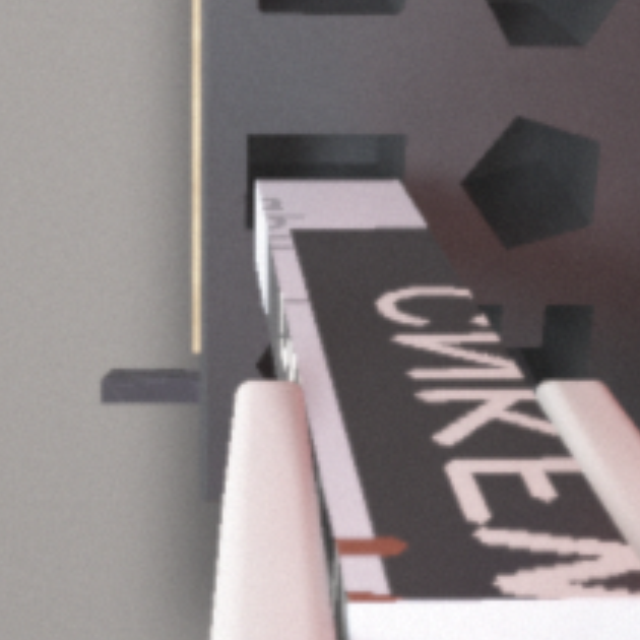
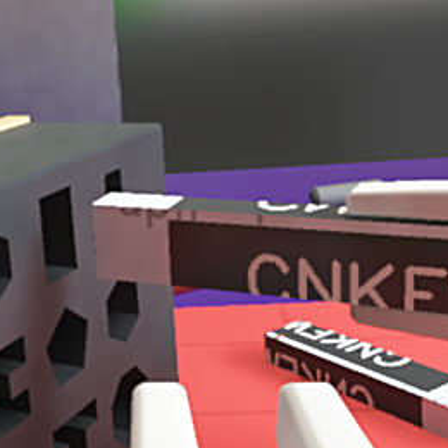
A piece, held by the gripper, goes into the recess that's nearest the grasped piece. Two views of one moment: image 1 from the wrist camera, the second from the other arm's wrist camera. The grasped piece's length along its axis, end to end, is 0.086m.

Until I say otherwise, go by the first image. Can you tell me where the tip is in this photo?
x=326, y=219

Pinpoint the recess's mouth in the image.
x=325, y=183

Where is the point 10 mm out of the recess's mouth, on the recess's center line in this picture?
x=332, y=210

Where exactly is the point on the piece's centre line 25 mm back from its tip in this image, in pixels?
x=354, y=292

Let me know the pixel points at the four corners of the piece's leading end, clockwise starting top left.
x=256, y=181, x=397, y=180, x=395, y=257, x=256, y=259

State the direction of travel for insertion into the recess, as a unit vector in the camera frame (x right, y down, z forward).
[0.00, -0.29, 0.96]

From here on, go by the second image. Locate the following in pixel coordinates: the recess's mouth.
x=58, y=234

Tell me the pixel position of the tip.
x=103, y=234

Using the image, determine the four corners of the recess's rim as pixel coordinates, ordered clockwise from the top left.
x=38, y=198, x=70, y=185, x=77, y=268, x=46, y=286

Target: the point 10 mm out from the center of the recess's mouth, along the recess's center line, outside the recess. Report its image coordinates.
x=93, y=237

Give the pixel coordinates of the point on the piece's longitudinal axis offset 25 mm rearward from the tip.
x=201, y=242

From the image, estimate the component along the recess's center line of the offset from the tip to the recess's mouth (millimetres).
13

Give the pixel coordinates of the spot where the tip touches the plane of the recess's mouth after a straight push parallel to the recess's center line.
x=58, y=231

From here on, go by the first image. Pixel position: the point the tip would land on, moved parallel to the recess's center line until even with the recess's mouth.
x=318, y=183

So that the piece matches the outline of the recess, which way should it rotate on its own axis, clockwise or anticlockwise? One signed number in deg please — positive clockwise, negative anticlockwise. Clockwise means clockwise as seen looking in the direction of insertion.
0

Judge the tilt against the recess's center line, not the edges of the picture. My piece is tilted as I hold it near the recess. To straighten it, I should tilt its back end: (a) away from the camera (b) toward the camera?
a

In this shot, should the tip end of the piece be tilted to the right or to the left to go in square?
It should be tilted to the right.

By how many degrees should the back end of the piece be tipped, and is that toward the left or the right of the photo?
3°, toward the left.
